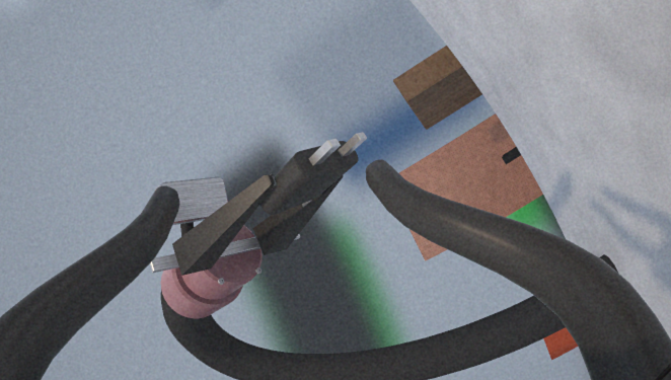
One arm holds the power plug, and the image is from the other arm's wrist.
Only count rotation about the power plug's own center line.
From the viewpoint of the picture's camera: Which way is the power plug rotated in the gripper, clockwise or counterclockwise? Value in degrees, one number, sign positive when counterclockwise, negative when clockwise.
+9

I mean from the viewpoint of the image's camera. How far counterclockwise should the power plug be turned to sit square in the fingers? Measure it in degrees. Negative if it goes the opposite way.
-9

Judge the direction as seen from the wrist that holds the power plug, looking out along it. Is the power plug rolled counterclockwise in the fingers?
no

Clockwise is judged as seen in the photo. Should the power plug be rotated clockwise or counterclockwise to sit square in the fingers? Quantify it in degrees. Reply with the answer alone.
clockwise, 9°
